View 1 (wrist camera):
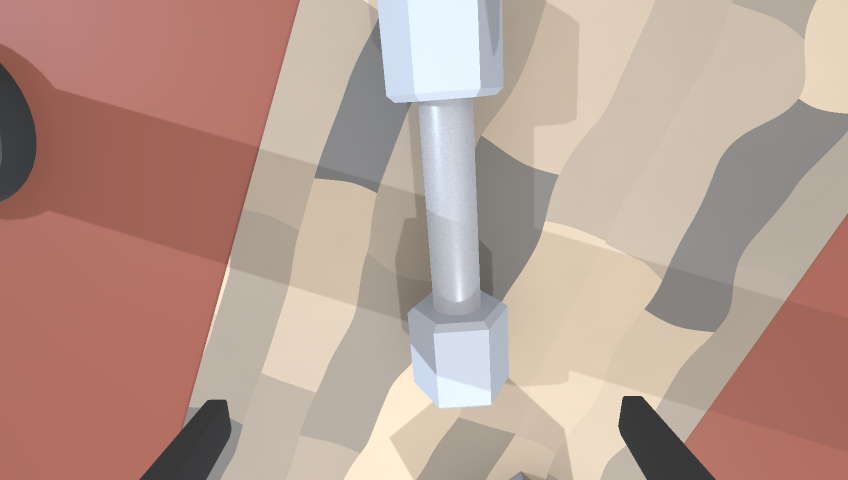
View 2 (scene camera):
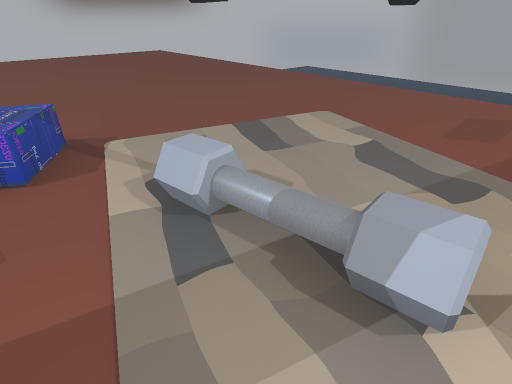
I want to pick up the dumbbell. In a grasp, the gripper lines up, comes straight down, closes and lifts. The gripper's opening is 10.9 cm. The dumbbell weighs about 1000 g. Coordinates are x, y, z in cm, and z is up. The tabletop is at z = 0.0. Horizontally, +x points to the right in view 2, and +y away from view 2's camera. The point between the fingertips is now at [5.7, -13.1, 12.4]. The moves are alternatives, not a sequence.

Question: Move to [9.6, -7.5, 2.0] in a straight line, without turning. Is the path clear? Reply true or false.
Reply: false

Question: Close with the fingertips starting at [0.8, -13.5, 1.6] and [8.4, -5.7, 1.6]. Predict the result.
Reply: It's held firmly, and lifts cleanly.
